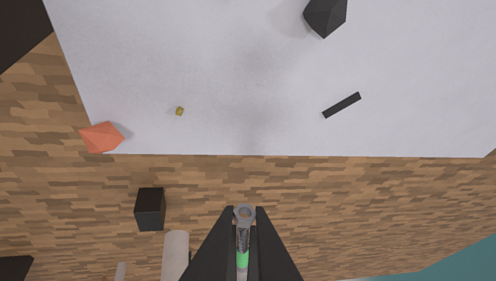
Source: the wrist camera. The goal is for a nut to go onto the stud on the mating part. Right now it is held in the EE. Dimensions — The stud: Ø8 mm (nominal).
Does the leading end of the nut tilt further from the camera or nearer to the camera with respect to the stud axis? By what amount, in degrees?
0.1° nearer

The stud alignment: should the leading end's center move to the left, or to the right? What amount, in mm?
0.1 mm right

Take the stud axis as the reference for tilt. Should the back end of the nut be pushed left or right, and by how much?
Left, 8.3°

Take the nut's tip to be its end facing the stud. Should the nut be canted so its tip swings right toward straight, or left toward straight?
Right
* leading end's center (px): (243, 219)
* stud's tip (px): (243, 225)
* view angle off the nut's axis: 36.0°
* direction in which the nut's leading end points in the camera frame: [-0.17, 0.79, 0.59]
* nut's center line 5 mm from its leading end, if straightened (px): (243, 214)
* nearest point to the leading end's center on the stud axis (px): (243, 216)
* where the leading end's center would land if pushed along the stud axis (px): (243, 227)
